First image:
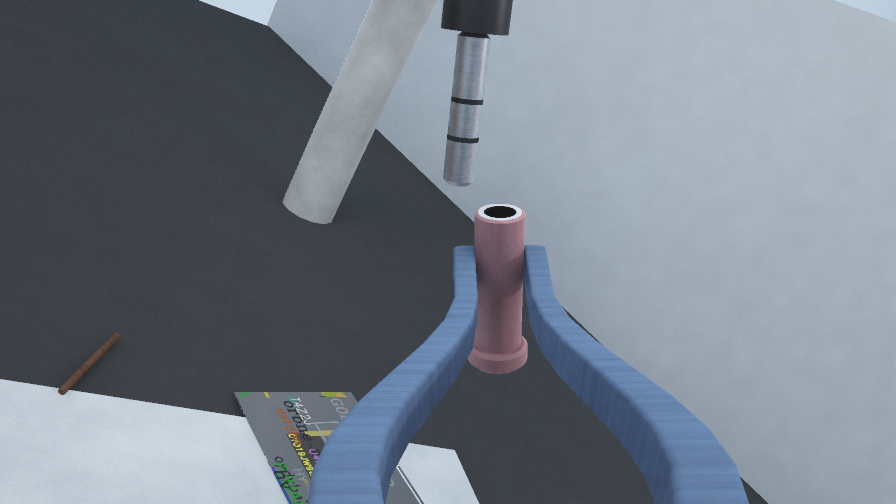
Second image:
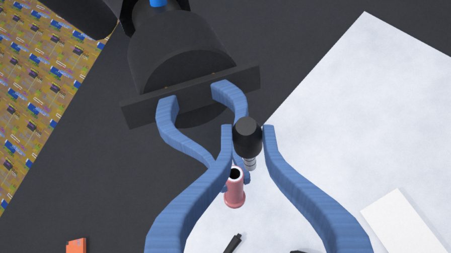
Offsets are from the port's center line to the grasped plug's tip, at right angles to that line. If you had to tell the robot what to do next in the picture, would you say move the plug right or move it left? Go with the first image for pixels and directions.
I'd say move it right.
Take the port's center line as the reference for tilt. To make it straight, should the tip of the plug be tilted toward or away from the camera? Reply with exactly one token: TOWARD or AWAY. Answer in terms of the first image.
AWAY
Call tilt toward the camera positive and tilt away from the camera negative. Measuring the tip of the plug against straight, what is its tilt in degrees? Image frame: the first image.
+7°
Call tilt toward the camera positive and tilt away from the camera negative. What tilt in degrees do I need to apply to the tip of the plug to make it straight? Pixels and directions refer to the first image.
-7°
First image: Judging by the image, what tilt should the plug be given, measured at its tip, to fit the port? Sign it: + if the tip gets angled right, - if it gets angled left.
6°
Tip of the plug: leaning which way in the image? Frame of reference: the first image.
Left
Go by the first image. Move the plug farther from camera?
No
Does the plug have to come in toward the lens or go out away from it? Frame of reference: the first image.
in
